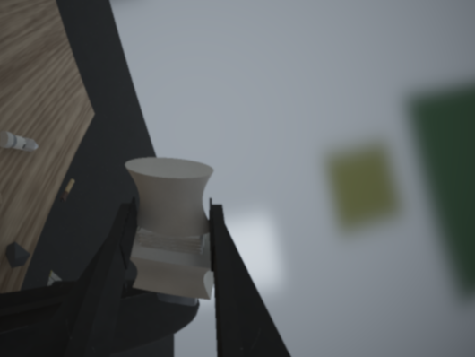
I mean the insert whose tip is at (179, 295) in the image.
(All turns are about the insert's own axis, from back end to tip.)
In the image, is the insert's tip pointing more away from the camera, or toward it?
away

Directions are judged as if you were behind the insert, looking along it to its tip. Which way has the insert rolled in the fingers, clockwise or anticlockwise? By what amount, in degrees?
clockwise, 10 deg

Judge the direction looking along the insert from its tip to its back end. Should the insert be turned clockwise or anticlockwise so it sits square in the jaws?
clockwise
